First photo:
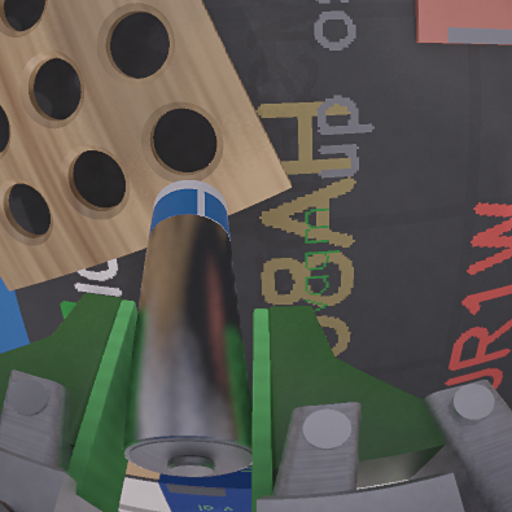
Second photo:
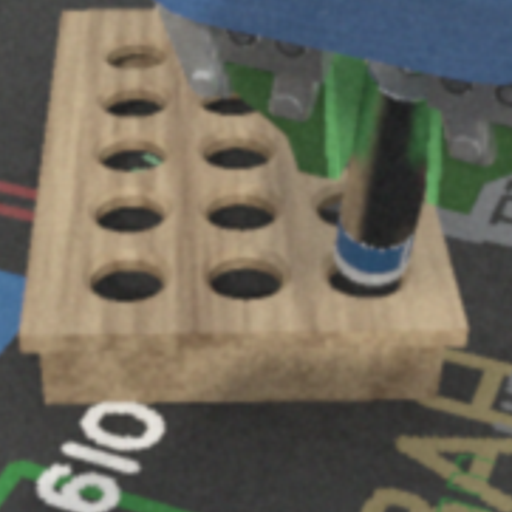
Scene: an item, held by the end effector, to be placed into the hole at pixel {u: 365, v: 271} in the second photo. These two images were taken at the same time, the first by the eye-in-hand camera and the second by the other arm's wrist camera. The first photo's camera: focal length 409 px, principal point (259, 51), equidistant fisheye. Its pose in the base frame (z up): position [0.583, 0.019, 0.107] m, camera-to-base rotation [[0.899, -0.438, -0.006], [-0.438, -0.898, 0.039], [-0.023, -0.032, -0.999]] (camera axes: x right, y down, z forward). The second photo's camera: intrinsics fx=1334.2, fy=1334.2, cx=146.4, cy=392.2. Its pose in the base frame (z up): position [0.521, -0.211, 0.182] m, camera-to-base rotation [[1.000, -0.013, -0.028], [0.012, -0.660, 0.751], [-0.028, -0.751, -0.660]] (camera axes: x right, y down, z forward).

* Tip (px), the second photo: (370, 255)
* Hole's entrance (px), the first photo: (181, 143)
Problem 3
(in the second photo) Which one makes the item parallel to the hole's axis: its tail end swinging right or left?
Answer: Left
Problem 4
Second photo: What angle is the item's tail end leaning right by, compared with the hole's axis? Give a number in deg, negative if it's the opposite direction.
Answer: 4
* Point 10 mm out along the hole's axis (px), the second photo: (369, 230)
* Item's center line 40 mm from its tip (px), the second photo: (402, 110)
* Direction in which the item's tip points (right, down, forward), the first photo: [-0.13, -0.23, 0.96]
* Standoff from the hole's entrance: 12 mm
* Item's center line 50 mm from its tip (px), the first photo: (191, 461)
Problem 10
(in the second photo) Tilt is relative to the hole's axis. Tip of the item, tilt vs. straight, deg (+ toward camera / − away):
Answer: -17°
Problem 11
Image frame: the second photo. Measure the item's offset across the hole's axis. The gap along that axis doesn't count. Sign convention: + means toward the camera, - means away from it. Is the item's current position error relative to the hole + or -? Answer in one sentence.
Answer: The error is +.
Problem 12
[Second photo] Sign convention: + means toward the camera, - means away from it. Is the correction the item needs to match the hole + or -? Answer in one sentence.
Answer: The correction is -.
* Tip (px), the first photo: (190, 209)
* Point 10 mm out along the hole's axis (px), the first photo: (170, 153)
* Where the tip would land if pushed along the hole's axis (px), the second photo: (365, 305)
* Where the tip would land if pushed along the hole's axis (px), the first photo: (200, 191)
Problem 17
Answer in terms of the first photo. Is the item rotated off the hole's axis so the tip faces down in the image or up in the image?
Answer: Up
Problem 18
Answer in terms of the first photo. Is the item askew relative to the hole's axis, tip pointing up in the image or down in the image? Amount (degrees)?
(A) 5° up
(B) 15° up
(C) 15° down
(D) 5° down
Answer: B
